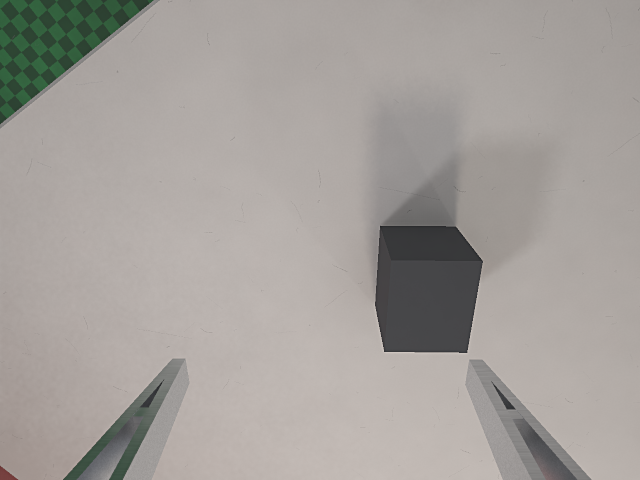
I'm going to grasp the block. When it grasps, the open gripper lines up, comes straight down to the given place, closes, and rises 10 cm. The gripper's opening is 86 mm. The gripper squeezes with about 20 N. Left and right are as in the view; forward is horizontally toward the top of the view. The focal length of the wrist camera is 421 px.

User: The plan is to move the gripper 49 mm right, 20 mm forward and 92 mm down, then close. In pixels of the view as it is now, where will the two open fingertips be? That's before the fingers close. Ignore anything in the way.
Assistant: (339, 211) and (515, 211)

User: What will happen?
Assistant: The fingers miss it, and close on air.

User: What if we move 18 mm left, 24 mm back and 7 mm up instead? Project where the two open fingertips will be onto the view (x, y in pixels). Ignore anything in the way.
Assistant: (135, 444) and (407, 446)

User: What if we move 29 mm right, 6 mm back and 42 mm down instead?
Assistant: (291, 313) and (505, 313)

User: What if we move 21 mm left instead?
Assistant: (119, 370) and (397, 371)

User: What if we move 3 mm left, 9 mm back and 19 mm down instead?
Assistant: (199, 354) and (439, 355)

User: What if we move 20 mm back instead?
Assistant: (195, 420) and (459, 422)

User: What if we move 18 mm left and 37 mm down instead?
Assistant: (171, 305) and (392, 306)

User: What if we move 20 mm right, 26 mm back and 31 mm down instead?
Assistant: (269, 371) and (486, 372)

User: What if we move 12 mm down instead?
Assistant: (198, 346) and (455, 347)
